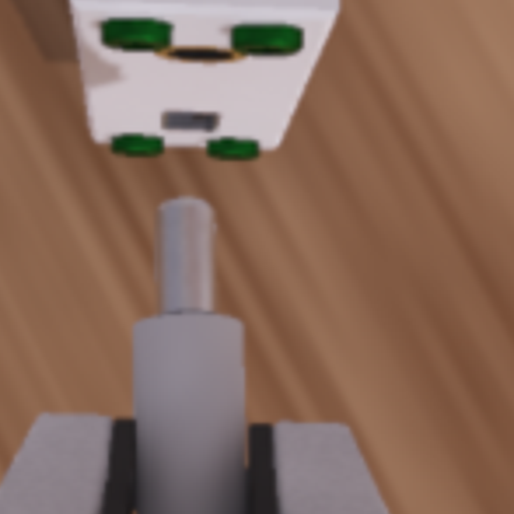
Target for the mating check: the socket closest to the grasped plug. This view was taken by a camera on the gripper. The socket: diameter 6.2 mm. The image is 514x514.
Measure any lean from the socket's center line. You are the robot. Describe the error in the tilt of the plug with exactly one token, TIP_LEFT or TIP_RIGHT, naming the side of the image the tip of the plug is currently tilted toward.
TIP_LEFT
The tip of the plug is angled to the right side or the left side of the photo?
It is angled to the left side.
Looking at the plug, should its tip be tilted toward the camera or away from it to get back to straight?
toward
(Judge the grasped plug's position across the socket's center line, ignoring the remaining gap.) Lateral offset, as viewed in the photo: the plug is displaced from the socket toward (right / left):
Left
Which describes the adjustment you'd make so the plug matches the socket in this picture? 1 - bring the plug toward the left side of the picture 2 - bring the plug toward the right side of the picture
2
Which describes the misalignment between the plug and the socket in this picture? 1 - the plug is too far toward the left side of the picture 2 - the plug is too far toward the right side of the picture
1
